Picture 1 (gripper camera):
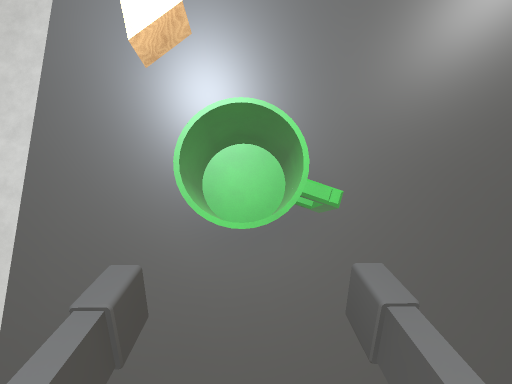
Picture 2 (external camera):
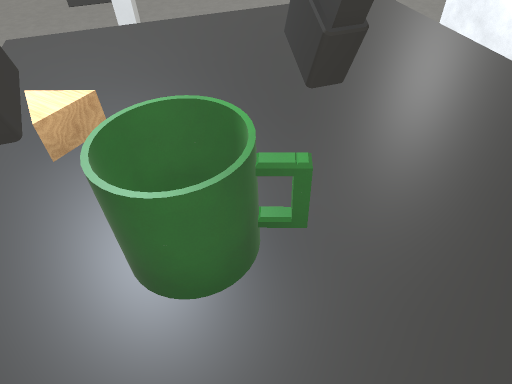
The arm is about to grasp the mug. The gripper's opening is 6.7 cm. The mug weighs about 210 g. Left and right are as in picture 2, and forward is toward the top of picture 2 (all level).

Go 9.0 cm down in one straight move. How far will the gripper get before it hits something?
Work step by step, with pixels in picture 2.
Path of the gripper's tip: (167, 79) to (211, 278)
Height above the table: 13.6 cm to 4.7 cm
Nothing is in the way.
Answer: All the way
